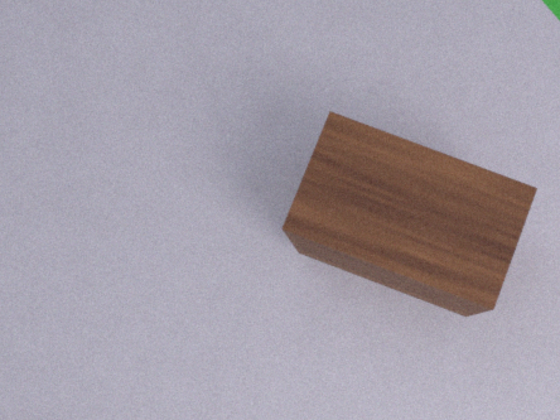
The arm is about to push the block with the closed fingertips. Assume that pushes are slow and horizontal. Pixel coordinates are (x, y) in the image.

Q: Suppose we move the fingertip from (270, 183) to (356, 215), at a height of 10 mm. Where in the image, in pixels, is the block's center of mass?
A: (404, 224)

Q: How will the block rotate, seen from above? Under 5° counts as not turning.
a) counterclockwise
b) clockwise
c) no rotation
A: c
